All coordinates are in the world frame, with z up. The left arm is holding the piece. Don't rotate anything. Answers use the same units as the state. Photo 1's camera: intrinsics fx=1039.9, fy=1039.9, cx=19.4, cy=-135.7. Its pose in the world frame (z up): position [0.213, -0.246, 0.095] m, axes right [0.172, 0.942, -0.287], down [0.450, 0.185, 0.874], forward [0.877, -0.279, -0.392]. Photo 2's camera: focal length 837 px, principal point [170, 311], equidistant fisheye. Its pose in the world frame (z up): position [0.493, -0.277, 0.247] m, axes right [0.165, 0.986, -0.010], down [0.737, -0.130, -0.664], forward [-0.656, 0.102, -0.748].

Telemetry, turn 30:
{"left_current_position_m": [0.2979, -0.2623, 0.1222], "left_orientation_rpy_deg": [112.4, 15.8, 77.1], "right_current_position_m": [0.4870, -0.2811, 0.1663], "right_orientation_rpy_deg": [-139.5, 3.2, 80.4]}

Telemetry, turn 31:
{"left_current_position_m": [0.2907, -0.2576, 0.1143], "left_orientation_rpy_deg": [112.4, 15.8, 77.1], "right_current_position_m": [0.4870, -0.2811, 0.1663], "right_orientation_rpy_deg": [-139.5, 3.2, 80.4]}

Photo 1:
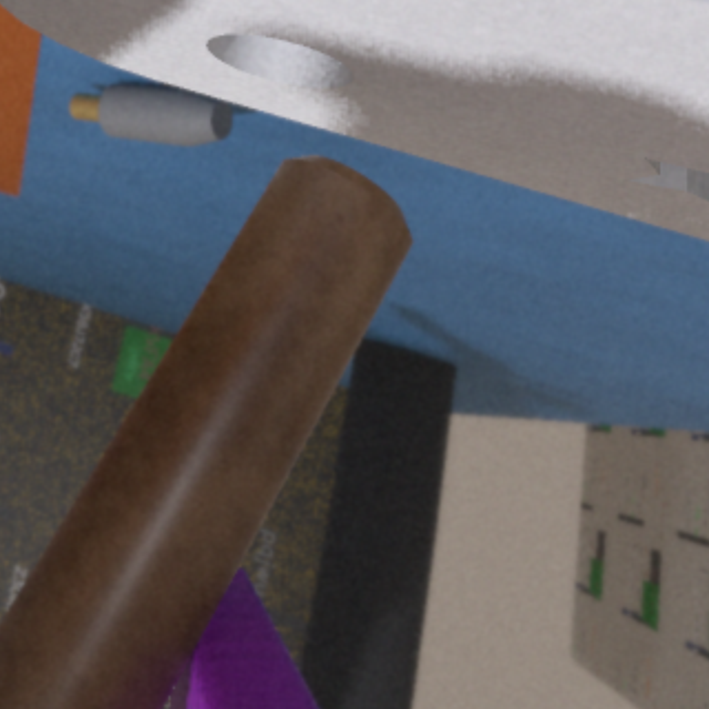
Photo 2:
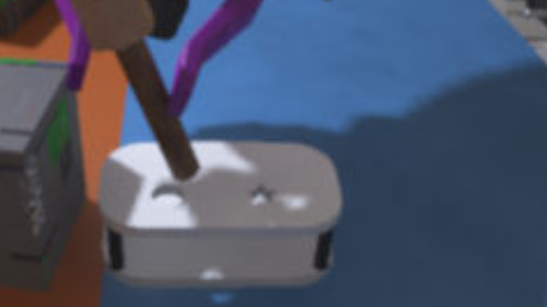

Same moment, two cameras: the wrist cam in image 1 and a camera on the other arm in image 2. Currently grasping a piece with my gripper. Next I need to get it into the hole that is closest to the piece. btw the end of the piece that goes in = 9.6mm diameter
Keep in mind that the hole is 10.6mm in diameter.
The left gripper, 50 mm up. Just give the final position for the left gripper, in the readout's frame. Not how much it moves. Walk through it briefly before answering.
Now at [0.2907, -0.2576, 0.1143]
Move by [0.0000, 0.0000, 0.0500]
x: 0.2907 + 0.0000 = 0.2907
y: -0.2576 + 0.0000 = -0.2576
z: 0.1143 + 0.0500 = 0.1643
=> [0.2907, -0.2576, 0.1643]
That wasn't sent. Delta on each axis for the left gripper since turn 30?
[-0.0072, 0.0047, -0.0079]
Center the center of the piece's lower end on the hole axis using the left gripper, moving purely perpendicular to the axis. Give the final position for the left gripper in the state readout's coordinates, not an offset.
[0.2912, -0.2641, 0.1143]
